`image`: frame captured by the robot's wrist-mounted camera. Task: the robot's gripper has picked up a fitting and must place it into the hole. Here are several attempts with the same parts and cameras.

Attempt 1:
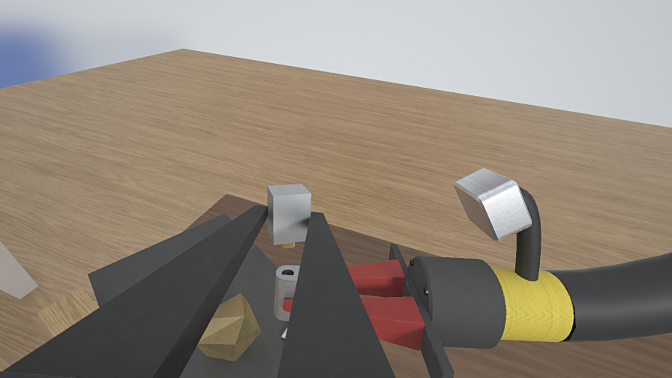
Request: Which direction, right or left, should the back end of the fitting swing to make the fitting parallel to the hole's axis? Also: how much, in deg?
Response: right, 3 deg

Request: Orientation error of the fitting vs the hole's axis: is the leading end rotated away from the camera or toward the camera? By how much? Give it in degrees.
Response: 0 deg

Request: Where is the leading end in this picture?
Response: (288, 246)

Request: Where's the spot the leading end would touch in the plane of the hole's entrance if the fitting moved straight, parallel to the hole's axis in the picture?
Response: (286, 280)

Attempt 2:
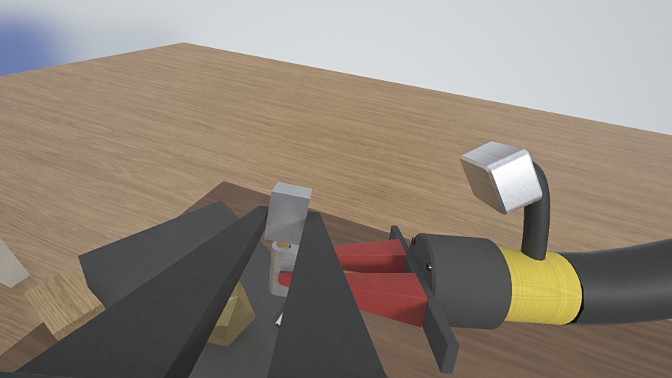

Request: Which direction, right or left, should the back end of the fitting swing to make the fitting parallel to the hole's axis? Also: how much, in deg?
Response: left, 5 deg

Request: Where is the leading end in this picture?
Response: (283, 245)

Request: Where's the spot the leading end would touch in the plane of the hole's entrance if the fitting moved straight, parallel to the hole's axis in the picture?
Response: (282, 250)

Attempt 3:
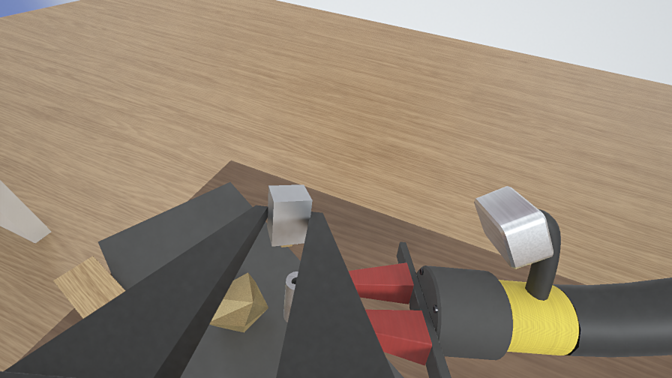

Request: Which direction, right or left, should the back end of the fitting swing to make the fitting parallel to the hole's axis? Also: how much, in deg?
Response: 0 deg

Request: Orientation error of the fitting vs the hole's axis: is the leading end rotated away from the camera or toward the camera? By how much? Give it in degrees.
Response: 0 deg

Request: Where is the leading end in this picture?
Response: (286, 244)

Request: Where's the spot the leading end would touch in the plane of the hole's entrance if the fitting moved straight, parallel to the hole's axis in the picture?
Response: (283, 278)

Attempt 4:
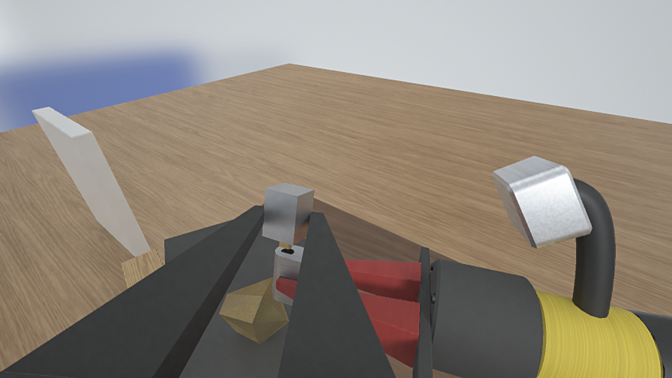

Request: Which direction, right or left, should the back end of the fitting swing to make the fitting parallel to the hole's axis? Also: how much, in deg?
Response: 0 deg

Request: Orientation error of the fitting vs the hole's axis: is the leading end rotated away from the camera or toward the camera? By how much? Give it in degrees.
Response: toward, 2 deg

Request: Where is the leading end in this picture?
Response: (285, 246)

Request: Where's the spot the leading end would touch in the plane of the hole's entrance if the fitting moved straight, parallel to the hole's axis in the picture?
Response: (284, 254)

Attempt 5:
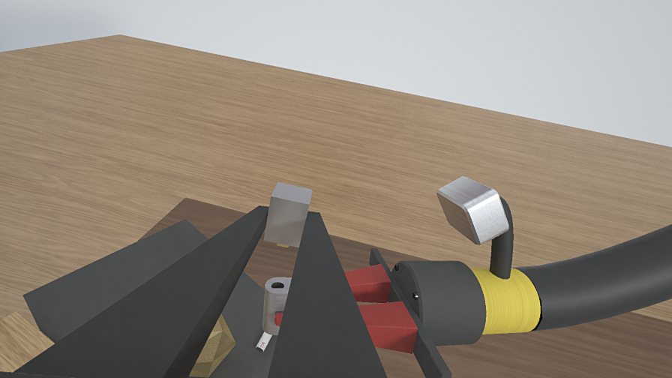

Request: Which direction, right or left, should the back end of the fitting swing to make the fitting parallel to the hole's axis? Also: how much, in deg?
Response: left, 5 deg

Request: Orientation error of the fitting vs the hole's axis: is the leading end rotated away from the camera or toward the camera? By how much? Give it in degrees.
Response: away, 9 deg

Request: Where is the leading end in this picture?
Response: (282, 244)

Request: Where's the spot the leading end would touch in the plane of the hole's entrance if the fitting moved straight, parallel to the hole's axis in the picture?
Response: (279, 285)

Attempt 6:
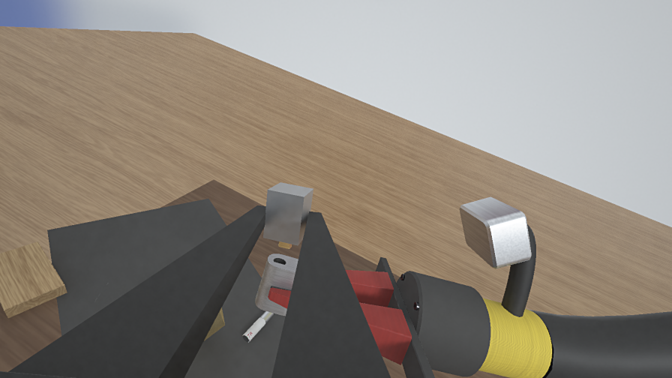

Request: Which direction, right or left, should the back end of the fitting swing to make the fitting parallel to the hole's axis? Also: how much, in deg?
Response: right, 10 deg

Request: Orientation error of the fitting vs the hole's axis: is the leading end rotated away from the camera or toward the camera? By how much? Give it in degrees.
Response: away, 2 deg

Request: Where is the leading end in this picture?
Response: (285, 246)

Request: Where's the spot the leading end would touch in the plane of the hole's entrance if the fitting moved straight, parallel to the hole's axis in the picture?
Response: (279, 265)

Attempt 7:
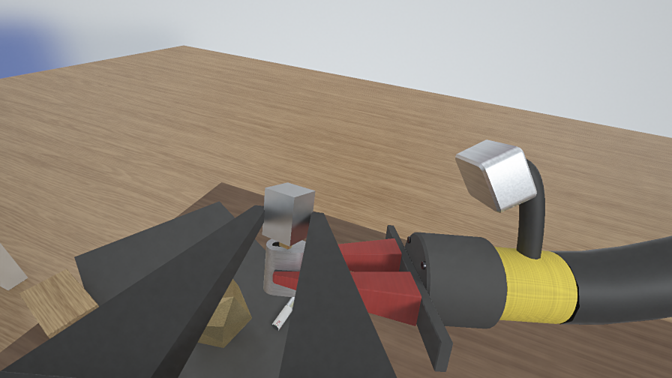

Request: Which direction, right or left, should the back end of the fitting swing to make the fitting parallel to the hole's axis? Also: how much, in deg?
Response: 0 deg

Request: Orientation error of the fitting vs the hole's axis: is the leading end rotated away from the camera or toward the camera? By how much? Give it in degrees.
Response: 0 deg

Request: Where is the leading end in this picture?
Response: (285, 246)

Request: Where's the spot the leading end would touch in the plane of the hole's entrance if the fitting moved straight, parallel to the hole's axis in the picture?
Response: (285, 249)

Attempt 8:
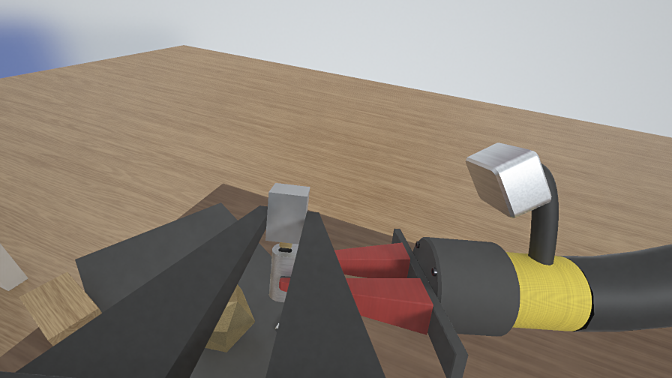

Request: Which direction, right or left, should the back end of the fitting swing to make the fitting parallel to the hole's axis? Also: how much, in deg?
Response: 0 deg

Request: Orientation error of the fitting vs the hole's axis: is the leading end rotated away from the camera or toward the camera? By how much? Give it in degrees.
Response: 0 deg

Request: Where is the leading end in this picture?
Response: (285, 246)

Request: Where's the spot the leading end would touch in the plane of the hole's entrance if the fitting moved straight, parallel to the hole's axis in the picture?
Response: (285, 250)
